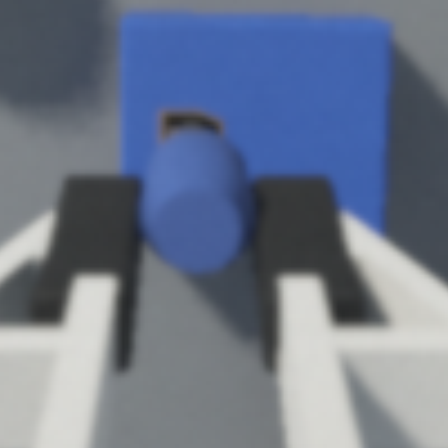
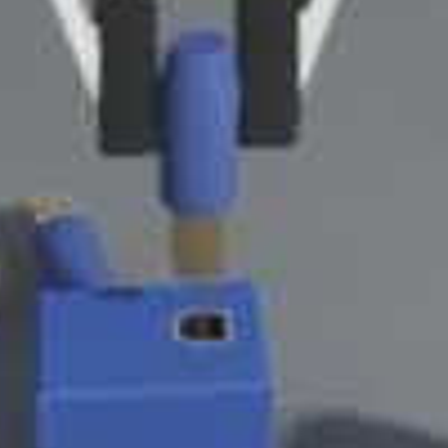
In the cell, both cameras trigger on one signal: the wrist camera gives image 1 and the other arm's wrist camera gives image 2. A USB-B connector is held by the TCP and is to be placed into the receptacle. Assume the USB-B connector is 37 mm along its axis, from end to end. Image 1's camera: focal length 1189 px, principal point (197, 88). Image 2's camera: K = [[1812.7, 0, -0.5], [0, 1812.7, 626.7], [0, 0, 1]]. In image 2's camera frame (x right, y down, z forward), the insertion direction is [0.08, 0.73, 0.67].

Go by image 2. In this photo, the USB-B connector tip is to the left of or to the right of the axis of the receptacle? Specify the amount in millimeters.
Left, 1 mm
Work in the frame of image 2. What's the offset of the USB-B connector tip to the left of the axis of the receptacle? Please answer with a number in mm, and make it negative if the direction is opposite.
+1
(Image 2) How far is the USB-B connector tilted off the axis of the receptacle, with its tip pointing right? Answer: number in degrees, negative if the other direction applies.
-0.6
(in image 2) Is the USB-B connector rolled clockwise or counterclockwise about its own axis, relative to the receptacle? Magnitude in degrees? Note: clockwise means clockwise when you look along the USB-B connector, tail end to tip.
Counterclockwise, 1.1°
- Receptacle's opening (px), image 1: (191, 144)
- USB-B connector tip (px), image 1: (197, 159)
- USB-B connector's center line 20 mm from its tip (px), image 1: (197, 193)
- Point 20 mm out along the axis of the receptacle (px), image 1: (192, 172)
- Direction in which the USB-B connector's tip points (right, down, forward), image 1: [0.00, -0.13, 0.99]
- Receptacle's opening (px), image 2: (202, 326)
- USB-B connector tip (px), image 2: (197, 266)
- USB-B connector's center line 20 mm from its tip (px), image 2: (198, 150)
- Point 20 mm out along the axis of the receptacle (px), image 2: (201, 216)
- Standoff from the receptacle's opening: 11 mm
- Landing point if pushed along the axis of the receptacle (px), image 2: (197, 326)
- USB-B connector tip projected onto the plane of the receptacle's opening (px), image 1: (196, 144)
